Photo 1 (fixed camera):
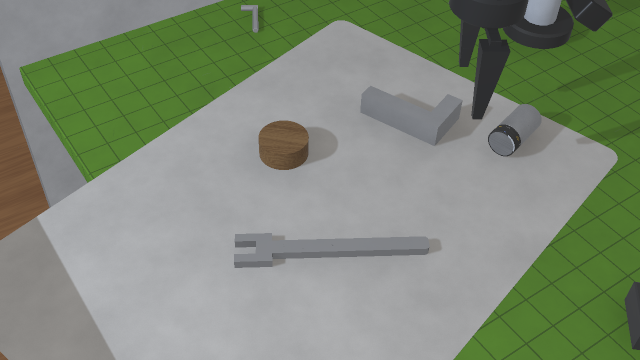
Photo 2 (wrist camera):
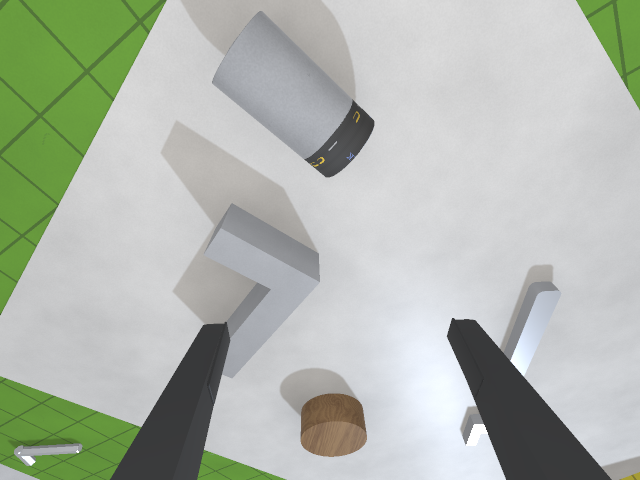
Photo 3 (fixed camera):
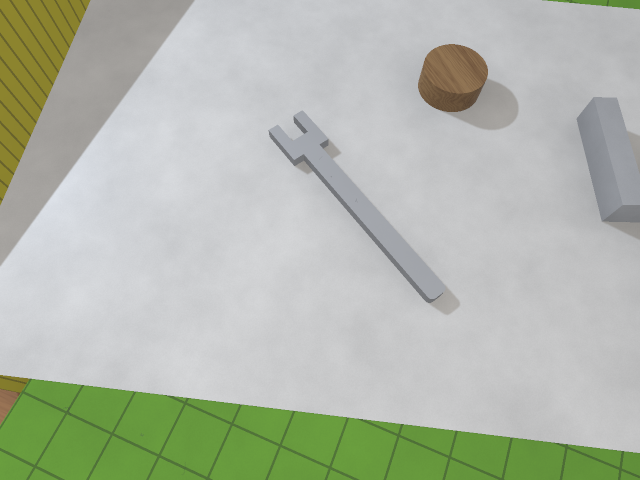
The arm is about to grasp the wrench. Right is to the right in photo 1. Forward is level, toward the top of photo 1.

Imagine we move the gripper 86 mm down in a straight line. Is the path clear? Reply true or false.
false
